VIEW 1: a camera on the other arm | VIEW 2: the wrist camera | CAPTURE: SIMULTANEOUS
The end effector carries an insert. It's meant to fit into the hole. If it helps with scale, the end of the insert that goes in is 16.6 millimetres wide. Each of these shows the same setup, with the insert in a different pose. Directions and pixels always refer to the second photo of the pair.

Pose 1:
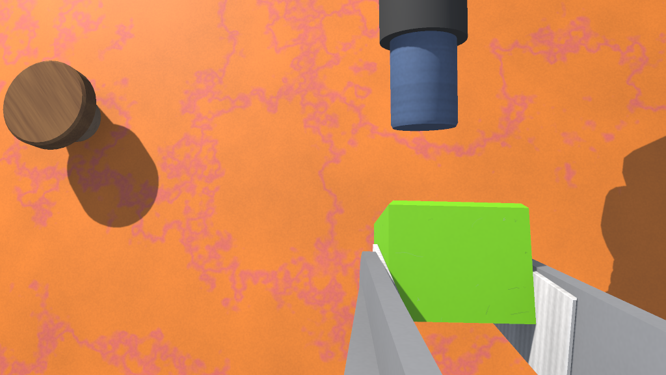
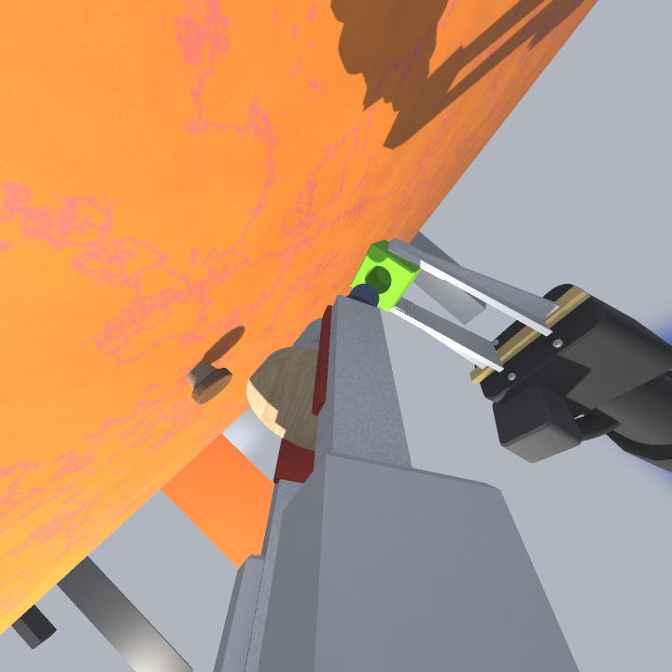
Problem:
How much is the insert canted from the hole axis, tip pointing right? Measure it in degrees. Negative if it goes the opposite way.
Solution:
-10
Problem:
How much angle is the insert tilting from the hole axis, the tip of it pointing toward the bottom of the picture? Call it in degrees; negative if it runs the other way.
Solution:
-7
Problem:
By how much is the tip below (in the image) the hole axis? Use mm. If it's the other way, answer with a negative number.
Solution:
5

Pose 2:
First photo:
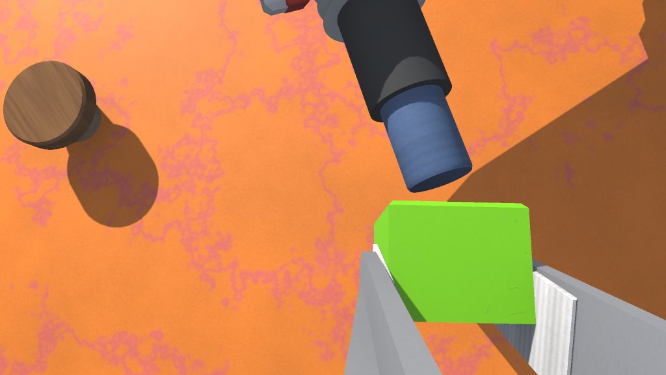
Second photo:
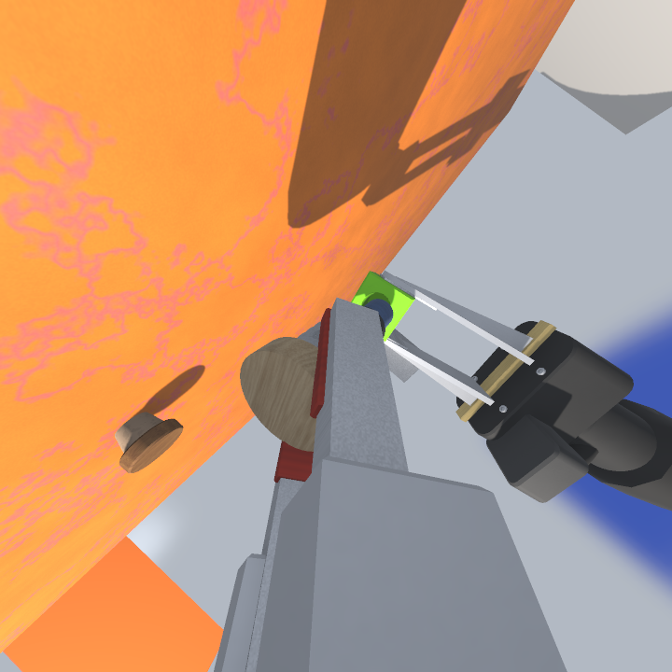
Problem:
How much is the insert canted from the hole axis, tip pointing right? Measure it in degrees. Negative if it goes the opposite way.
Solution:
12
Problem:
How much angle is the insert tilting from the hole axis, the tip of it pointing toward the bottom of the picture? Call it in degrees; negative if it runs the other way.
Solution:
-14
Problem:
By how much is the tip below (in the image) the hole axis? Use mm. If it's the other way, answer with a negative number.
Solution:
2

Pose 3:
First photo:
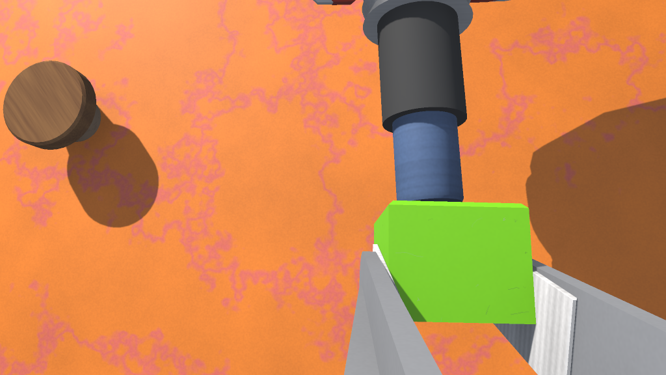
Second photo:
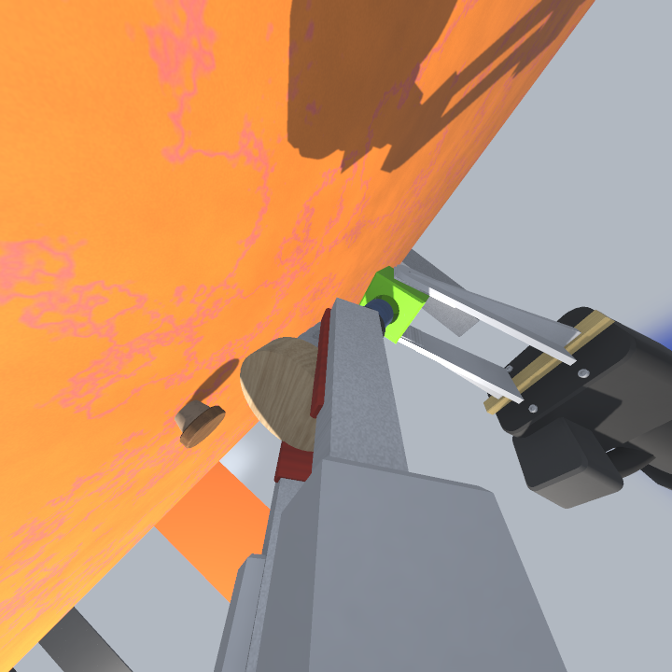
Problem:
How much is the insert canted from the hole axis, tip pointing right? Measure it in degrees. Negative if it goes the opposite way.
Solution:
1
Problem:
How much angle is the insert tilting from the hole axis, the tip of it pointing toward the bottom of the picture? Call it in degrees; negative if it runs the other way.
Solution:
-3
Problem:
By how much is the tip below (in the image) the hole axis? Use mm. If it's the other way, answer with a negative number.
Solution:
1

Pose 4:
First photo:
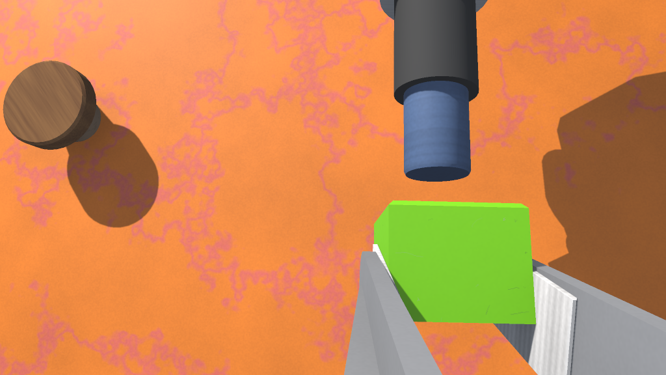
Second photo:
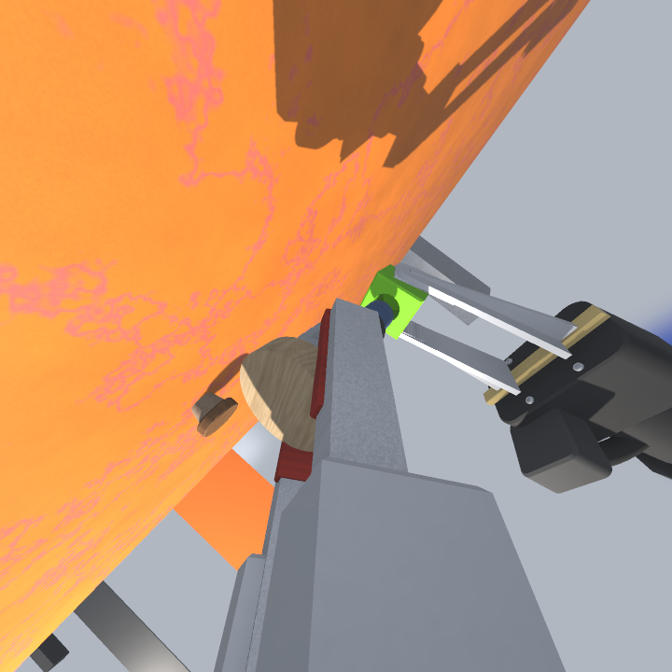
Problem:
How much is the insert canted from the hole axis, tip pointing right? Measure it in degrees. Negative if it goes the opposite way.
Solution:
0
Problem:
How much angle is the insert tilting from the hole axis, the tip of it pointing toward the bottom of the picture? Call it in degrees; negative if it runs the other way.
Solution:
1
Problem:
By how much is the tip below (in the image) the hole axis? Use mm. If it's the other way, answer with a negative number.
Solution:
0

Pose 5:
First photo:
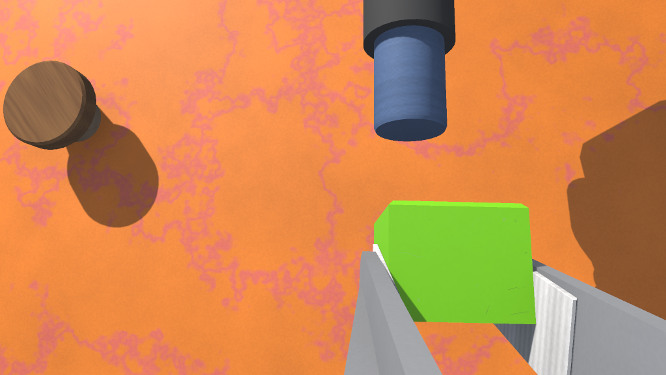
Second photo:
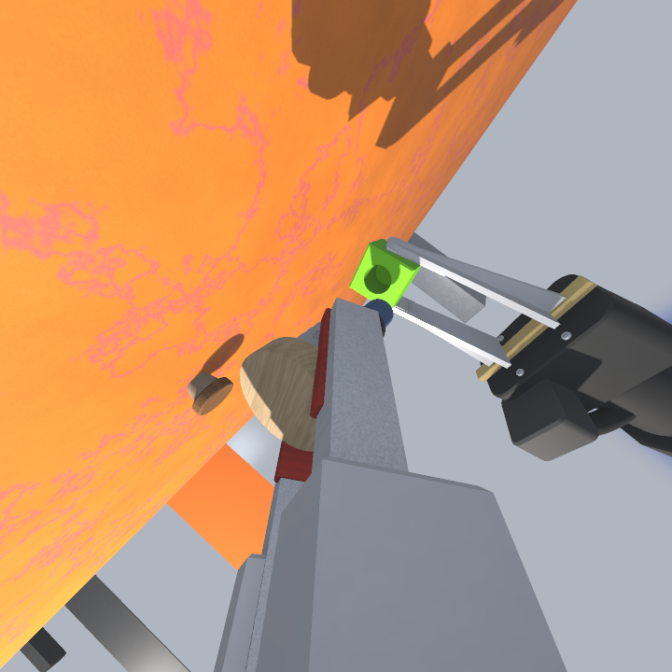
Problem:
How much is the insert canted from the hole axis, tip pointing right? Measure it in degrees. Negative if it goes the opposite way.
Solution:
1
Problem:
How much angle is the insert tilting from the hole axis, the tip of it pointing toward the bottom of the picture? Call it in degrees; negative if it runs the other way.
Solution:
0
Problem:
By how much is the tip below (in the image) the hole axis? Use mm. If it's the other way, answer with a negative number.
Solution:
14
